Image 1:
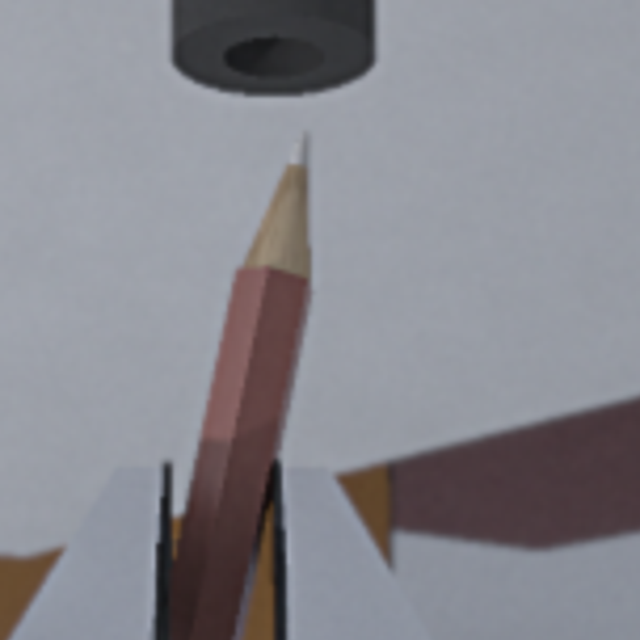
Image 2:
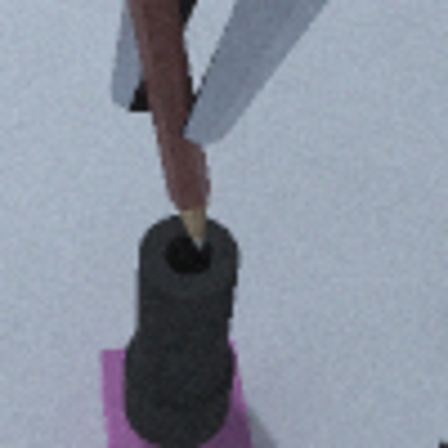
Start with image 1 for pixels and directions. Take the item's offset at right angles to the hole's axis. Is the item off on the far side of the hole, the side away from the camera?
Yes

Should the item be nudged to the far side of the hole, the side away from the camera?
No

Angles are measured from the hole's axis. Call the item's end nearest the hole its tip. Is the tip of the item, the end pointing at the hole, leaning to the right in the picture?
Yes

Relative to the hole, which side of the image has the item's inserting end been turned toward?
Right

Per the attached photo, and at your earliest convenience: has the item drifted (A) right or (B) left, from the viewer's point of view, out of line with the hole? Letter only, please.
A

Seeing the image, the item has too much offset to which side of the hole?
The right
